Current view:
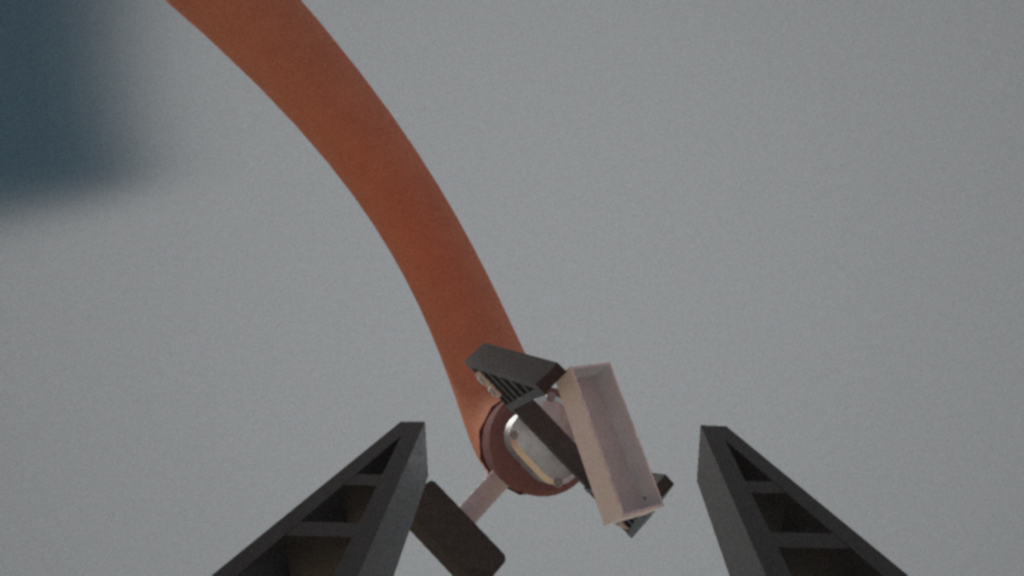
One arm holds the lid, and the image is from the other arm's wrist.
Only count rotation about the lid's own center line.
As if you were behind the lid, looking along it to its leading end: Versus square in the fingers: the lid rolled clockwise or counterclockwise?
counterclockwise
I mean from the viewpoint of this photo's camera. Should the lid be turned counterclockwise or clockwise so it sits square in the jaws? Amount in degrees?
counterclockwise, 32°
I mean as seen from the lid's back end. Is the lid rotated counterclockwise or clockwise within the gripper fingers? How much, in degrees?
counterclockwise, 32°
